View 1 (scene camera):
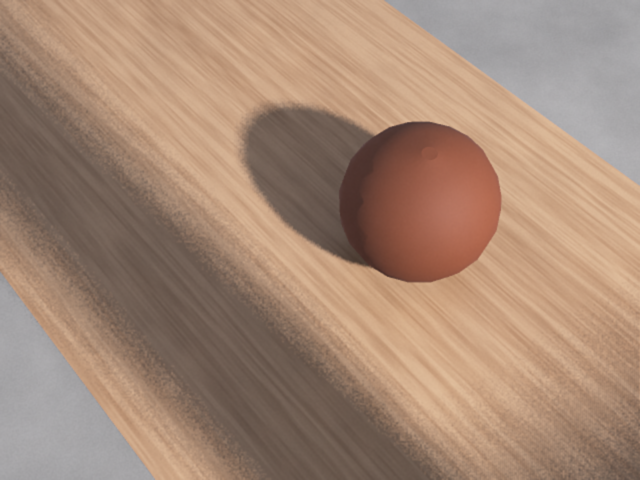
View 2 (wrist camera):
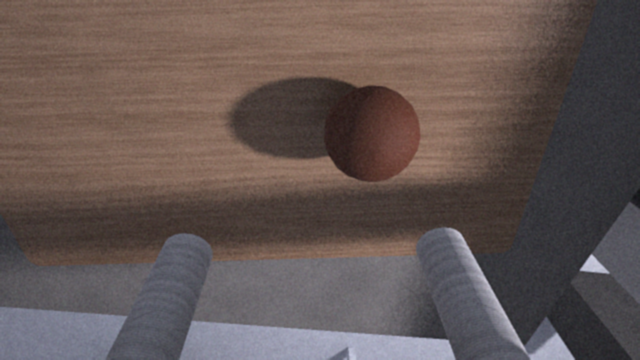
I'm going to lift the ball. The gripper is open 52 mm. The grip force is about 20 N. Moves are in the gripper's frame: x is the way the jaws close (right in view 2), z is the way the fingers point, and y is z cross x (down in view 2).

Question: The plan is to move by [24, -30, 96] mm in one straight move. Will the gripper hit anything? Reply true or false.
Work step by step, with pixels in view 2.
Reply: Path of the gripper's tip: [314, 247] to [365, 47]
Height above the table: 194 mm to 98 mm
Nothing is in the way.
Answer: false
